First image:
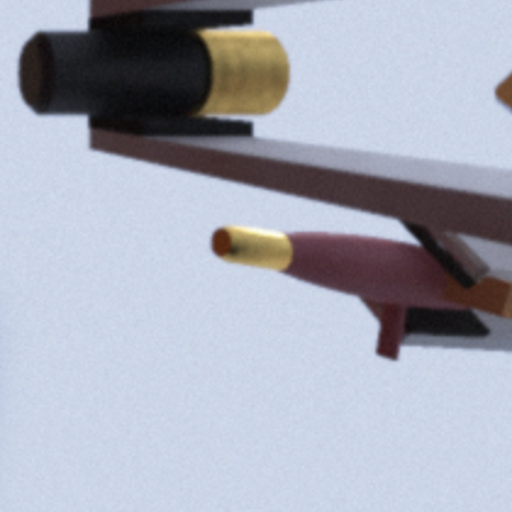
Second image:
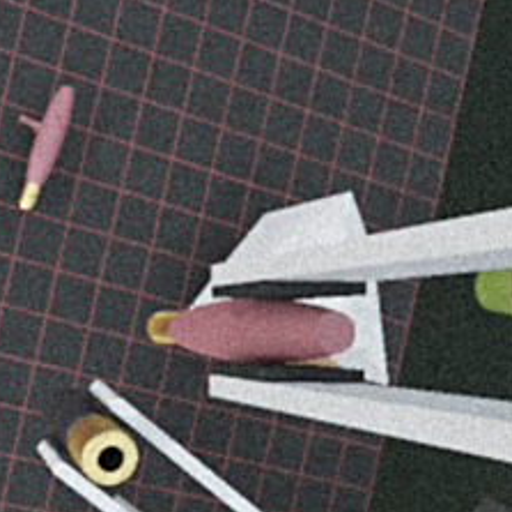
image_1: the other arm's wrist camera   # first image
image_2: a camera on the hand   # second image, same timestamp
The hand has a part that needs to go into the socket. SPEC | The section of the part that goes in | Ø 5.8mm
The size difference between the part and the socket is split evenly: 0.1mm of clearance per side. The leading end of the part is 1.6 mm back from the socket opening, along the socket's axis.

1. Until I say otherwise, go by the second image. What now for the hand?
Tilt the part's back end 11.7° toward the bottom of the picture, pivoting on its leading end. Move the part 7 mm to the left and 28 mm toward the bottom of the picture. Then push it straight in.
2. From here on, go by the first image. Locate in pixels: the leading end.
(220, 242)
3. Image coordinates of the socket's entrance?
(262, 73)
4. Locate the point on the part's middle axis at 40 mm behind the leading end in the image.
(446, 280)
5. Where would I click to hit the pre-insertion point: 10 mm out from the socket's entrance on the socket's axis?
(333, 73)
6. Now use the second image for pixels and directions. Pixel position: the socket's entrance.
(110, 459)
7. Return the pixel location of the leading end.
(158, 327)
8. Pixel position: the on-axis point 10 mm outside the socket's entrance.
(129, 479)
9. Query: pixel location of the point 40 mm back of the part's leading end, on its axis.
(289, 331)
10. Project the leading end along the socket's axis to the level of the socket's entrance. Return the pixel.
(155, 325)
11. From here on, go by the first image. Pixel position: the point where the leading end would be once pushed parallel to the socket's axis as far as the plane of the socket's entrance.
(210, 242)
